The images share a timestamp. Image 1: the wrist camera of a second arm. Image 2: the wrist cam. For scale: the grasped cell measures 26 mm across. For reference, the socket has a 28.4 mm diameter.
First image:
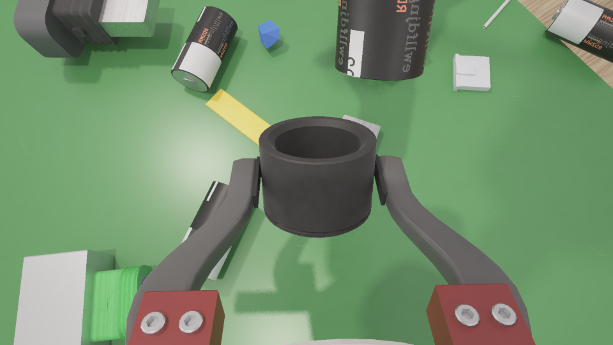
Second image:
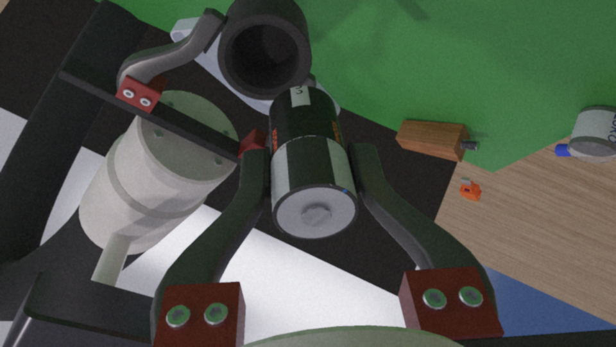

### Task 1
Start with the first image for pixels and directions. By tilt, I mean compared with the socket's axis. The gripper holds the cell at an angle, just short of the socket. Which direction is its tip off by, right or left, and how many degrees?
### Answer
Left, 2 degrees
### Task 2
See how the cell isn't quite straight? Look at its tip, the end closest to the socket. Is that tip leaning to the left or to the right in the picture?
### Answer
Left
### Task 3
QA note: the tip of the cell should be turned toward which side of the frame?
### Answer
Right
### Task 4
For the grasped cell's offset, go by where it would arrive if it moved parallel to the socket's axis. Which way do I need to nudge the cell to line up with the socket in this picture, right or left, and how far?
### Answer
Left, 18 mm
